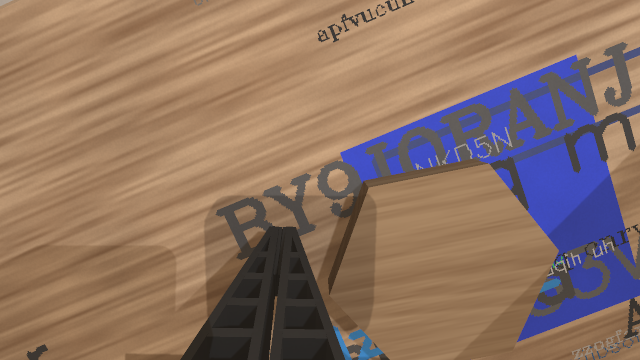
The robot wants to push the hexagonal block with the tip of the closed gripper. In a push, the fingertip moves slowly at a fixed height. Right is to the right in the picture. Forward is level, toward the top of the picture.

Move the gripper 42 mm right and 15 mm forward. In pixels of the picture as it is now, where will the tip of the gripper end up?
(396, 197)

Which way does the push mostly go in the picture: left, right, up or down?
right

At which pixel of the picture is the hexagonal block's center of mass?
(437, 265)

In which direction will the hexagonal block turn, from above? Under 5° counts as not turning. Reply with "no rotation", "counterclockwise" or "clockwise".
clockwise
